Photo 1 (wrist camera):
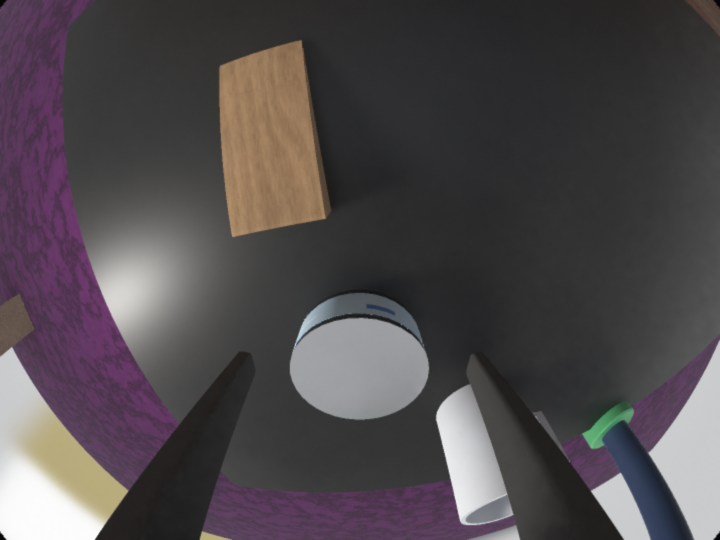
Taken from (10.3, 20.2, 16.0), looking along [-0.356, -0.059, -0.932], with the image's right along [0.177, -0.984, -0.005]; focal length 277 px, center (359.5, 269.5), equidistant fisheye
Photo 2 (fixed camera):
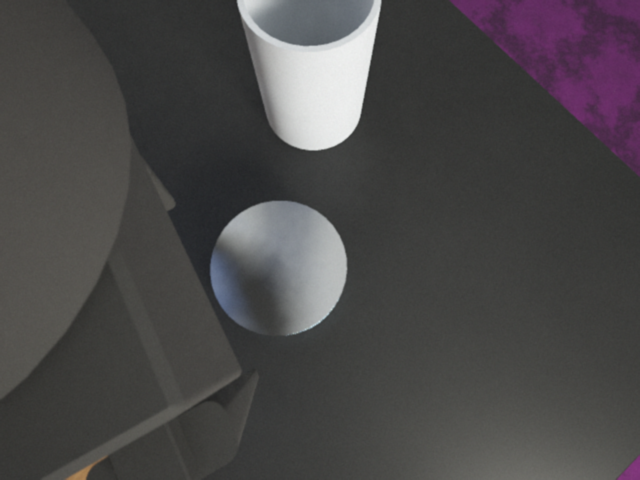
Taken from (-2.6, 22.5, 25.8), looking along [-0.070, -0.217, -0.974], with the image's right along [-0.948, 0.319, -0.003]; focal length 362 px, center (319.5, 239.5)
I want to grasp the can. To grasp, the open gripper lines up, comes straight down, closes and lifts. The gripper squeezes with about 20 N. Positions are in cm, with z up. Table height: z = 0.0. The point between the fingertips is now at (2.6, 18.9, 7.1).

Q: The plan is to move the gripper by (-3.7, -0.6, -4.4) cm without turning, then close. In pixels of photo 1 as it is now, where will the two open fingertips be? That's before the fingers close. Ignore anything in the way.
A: (286, 363) and (434, 364)

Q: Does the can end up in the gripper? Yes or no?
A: Yes
